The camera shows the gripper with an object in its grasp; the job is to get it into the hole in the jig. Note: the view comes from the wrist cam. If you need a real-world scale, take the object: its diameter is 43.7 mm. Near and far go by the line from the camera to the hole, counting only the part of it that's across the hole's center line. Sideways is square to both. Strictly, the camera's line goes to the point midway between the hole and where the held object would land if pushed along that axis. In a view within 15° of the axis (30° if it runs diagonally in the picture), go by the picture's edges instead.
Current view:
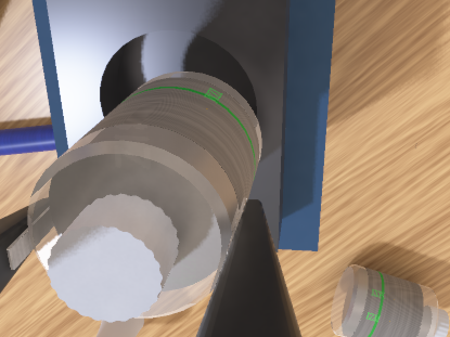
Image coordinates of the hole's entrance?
(178,106)
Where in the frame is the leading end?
(192,137)
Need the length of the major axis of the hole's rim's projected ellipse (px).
161 px
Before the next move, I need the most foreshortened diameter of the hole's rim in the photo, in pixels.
138 px
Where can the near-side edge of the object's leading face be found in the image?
(221,85)
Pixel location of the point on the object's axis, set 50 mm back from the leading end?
(137,223)
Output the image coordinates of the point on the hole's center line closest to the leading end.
(172,115)
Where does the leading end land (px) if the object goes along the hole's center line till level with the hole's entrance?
(197,127)
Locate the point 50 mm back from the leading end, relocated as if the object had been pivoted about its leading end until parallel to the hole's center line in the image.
(141,240)
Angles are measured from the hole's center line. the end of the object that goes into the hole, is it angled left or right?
right
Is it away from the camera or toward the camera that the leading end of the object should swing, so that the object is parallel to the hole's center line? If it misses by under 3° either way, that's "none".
Toward
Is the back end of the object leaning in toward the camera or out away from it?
toward
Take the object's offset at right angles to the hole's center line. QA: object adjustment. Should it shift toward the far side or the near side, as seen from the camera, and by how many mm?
Near side, 3.9 mm
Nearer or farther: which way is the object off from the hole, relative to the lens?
Farther
